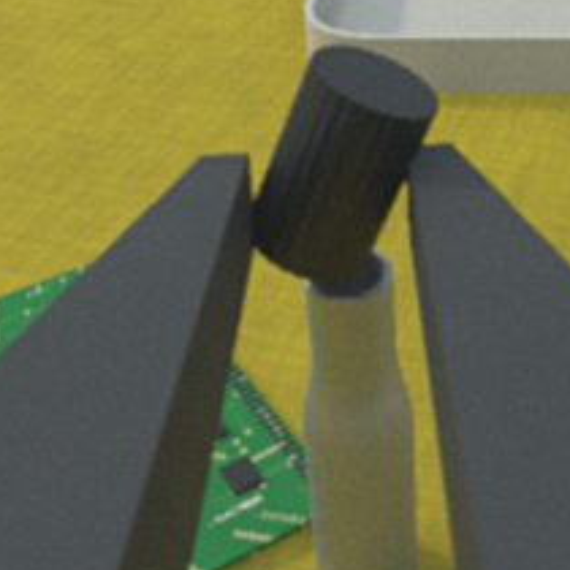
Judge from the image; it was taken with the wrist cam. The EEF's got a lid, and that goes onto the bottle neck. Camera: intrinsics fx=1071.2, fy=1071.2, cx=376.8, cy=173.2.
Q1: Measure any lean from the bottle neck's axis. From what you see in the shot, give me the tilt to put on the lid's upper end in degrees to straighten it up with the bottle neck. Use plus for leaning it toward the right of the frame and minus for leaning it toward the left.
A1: -24°
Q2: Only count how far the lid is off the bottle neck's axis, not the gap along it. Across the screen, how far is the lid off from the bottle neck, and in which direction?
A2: 5.4 mm to the left
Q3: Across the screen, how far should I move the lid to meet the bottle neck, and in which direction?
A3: 5.4 mm to the right
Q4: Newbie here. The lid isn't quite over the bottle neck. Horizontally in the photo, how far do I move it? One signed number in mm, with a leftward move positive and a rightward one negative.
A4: -5.4 mm
